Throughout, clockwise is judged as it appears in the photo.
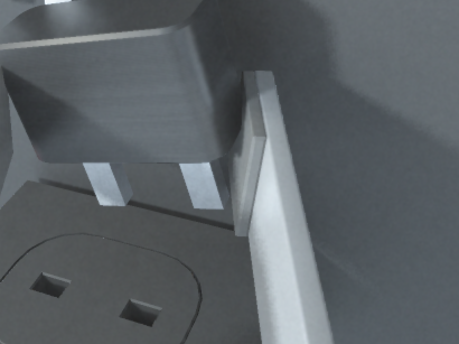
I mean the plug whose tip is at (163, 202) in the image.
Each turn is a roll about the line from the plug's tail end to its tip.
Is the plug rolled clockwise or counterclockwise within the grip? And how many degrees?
Clockwise, 22°
